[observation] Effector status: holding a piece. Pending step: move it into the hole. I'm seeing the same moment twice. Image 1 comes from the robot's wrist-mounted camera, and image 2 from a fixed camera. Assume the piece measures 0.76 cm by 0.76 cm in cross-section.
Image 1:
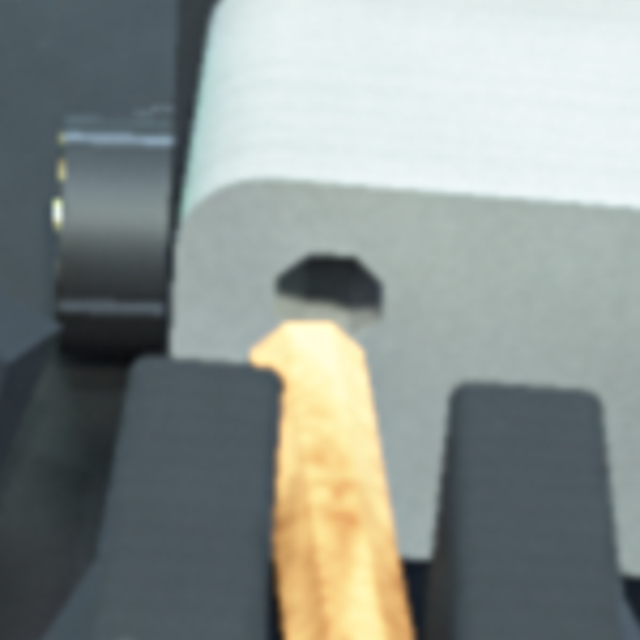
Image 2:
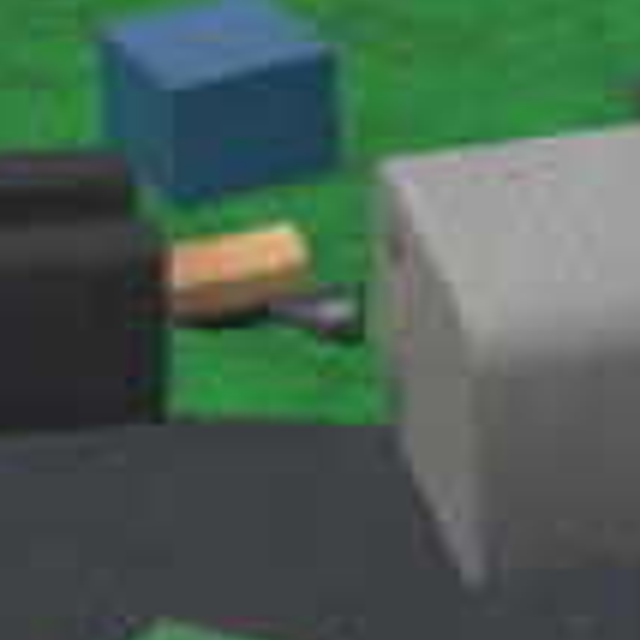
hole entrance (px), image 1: [328, 299]
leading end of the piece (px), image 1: [304, 367]
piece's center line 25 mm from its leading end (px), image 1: [339, 607]
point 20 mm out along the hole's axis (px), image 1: [317, 469]
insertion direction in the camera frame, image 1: [0.02, -0.56, 0.83]
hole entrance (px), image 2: [395, 264]
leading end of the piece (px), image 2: [298, 260]
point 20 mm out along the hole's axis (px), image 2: [218, 290]
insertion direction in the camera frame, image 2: [0.97, -0.12, 0.21]
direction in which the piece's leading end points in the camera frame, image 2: [0.93, -0.17, 0.33]
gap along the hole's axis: 1.1 cm
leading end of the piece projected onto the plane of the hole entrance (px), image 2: [392, 246]
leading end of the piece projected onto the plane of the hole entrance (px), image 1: [311, 280]
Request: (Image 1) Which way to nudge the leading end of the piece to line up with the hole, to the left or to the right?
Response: right
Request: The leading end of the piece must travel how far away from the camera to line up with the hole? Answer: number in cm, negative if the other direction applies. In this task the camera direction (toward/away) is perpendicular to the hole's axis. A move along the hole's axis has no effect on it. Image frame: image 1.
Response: +0.2
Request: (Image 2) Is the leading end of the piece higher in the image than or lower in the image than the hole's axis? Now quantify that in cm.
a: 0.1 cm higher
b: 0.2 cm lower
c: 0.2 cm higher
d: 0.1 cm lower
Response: c
